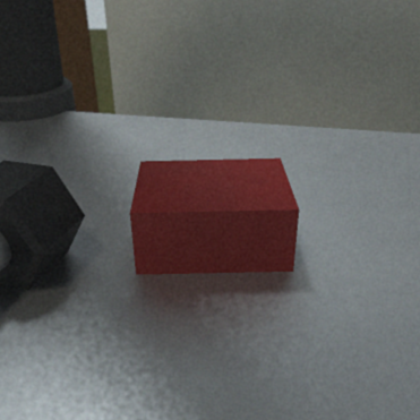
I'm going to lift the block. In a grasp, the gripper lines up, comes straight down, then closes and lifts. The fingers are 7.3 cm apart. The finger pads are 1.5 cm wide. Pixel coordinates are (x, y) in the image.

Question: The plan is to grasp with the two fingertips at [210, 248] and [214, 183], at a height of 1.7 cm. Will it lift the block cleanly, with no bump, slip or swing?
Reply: Yes
